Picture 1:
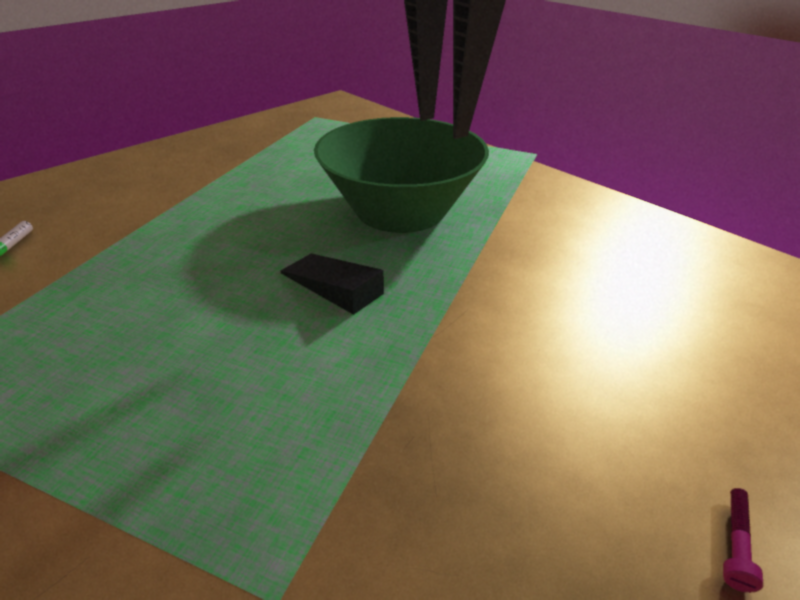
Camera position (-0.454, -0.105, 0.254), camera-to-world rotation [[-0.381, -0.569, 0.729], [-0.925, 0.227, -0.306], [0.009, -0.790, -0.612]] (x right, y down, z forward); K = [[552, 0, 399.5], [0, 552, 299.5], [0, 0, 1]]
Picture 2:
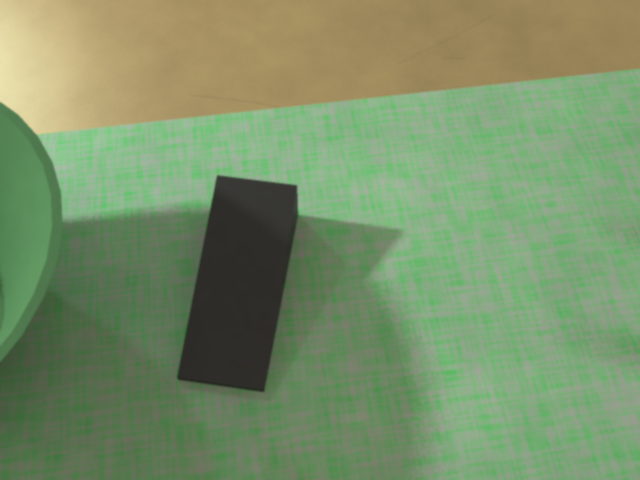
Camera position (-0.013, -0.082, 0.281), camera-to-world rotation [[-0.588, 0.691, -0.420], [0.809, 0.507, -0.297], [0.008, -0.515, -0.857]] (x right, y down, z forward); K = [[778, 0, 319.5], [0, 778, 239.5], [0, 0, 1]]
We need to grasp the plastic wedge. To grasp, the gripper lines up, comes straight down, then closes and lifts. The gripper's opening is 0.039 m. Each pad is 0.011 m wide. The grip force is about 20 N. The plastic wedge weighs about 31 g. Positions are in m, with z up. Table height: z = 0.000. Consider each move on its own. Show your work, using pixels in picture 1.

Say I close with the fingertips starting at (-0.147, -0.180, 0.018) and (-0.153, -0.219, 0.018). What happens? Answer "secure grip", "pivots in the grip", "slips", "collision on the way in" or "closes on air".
Open fingertips: (329, 292) and (383, 285)
Their height above the table: 0.018 m
Way in: clear.
The fingers overlap it by 0.004 m from their tips.
They meet a corner or a slope.
That's too steep for friction to hold.
Answer: slips

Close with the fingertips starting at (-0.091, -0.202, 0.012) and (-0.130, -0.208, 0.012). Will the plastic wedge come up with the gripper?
Open fingertips: (335, 254) and (359, 278)
Their height above the table: 0.012 m
Way in: a finger hits the plastic wedge at (367, 269).
Answer: No.
